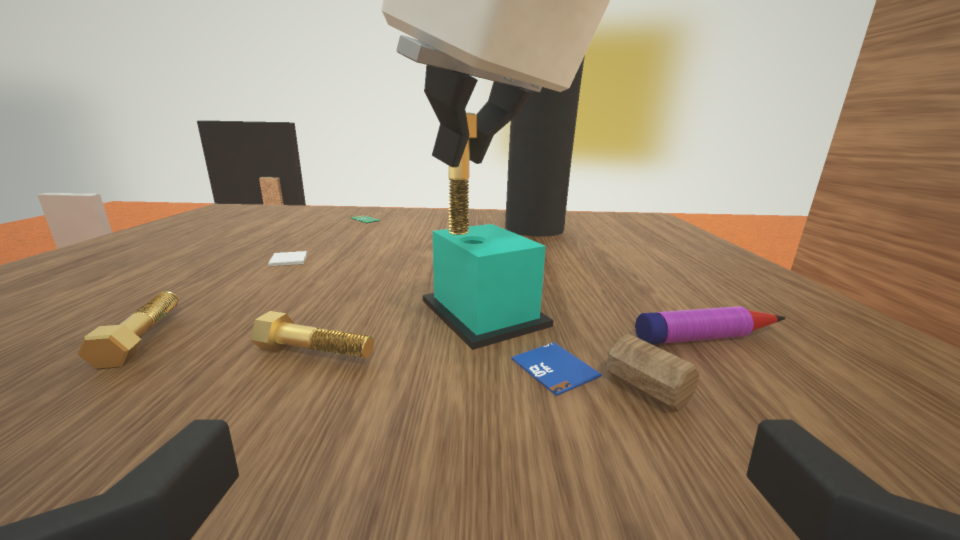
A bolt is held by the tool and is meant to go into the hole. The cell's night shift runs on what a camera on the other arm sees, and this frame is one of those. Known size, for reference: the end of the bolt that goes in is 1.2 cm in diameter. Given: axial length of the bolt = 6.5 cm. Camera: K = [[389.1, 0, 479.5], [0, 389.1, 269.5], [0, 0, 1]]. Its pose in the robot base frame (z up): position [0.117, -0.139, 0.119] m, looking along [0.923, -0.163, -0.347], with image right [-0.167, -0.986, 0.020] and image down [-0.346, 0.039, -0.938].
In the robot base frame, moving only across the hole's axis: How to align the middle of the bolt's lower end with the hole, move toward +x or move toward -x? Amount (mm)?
8.8 mm +x
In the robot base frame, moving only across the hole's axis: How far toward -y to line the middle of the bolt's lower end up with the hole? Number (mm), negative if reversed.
+9.8
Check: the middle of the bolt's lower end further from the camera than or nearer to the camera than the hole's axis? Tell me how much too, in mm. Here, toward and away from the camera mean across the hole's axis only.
Unclear from this view: somewhere between 13.0 mm nearer and 3.0 mm nearer. I'd look again from closer, or from another side.
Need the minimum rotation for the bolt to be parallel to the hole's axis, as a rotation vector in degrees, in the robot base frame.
[0, 0, 0]
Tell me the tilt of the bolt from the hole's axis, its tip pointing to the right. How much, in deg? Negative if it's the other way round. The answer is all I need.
0
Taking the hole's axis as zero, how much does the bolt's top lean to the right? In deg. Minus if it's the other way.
0
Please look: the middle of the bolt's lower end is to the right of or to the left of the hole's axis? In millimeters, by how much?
8.5 mm left
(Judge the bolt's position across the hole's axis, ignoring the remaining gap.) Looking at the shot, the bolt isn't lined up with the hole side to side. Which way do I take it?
Right
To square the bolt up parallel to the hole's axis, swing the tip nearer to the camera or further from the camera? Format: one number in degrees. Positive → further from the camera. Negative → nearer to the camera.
0
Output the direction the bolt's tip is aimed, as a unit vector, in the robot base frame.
[0.00, 0.00, -1.00]
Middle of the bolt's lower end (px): (458, 232)
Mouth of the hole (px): (473, 239)
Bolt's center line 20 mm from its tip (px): (458, 198)
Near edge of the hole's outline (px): (473, 242)
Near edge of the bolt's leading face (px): (458, 235)
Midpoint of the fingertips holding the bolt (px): (457, 159)
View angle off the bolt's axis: 75°
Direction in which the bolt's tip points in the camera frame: [-0.02, 0.94, 0.35]
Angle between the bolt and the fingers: 23°
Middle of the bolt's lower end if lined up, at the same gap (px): (473, 228)
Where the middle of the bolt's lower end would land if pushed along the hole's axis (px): (458, 244)
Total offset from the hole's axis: 13.2 mm
